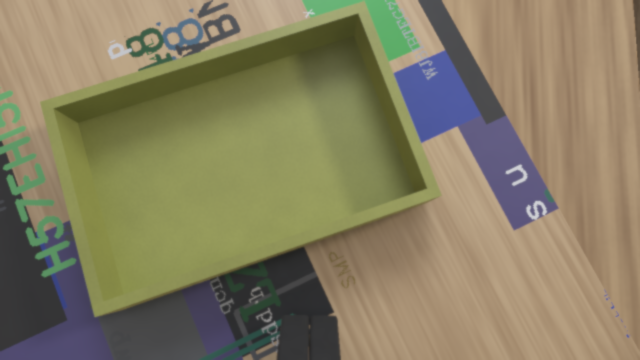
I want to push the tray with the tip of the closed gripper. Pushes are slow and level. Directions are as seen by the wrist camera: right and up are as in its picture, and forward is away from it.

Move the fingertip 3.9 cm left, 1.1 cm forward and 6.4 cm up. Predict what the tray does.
It slides, and turns clockwise by about 25° (seen from above).
